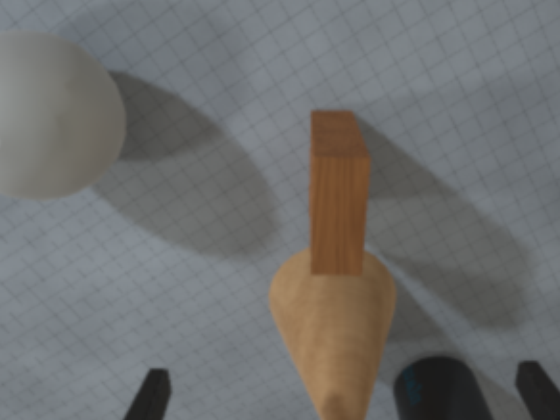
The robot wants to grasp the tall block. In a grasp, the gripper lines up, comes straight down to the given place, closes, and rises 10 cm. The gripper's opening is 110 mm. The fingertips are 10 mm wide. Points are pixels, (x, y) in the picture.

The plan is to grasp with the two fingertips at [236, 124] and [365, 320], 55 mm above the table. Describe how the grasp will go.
A finger catches its edge, and pushes it aside.
